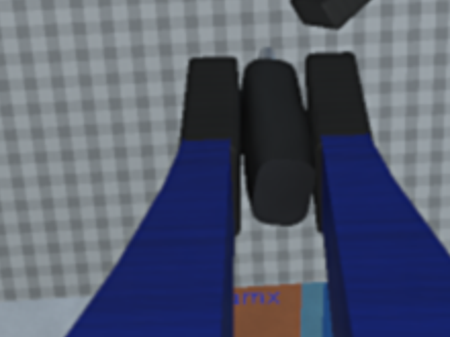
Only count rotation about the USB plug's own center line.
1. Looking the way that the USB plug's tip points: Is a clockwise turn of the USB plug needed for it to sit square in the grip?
No
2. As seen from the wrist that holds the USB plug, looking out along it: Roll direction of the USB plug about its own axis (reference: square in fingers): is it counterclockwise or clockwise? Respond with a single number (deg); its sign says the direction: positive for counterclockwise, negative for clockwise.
-11
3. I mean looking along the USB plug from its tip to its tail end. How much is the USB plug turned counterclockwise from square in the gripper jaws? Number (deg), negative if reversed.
11
